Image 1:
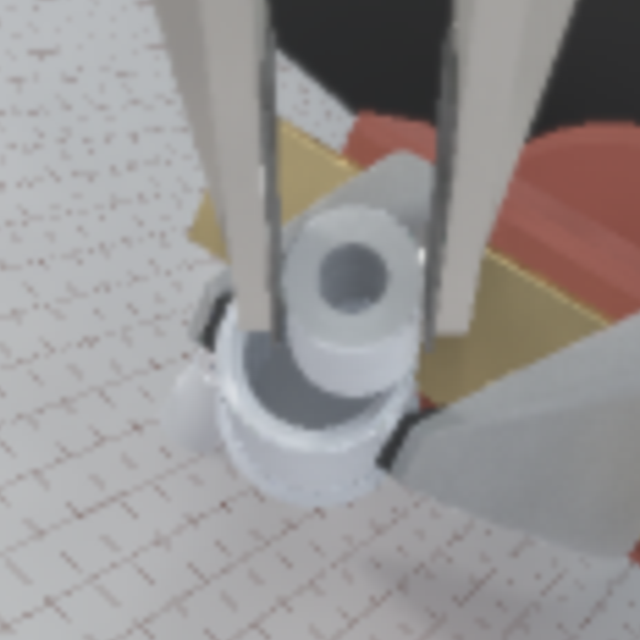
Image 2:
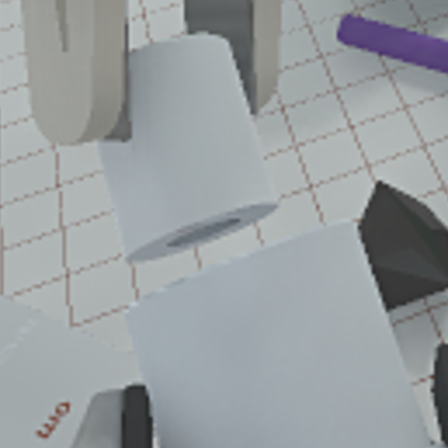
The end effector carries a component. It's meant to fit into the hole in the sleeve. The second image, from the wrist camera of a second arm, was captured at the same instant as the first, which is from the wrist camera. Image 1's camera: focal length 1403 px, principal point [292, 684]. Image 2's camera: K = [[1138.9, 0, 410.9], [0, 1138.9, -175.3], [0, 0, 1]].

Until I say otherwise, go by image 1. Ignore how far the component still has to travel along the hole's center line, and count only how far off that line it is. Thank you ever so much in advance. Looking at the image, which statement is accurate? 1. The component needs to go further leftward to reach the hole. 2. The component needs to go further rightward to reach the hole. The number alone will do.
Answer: 1
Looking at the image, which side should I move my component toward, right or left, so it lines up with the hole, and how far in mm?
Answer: Left, 4.3 mm
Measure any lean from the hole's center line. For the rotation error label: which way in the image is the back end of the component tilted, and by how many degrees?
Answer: Left, 2°
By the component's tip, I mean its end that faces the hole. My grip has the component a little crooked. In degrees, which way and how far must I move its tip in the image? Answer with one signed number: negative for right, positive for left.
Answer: 2°
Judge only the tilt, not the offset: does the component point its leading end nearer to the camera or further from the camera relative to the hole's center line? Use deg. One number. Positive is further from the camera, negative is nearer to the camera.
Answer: +1
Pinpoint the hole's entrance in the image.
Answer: [315, 353]
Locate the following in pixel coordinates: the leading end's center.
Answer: [355, 330]
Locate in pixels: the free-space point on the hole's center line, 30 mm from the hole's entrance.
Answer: [312, 248]
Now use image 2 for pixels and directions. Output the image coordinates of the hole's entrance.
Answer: [241, 263]
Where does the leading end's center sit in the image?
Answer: [203, 232]
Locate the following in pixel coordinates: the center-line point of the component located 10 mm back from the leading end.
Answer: [174, 126]
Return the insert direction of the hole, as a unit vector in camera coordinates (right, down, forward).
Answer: [0.36, 0.86, -0.36]
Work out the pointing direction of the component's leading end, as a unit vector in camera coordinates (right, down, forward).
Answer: [0.35, 0.85, -0.39]
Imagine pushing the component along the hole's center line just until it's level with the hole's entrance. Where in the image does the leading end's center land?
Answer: [215, 270]
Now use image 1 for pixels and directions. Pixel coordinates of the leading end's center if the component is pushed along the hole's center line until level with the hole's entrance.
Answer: [354, 340]
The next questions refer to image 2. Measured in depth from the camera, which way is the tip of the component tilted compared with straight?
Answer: Toward the camera
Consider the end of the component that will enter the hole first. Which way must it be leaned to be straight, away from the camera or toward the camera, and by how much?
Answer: Away from the camera, 2°
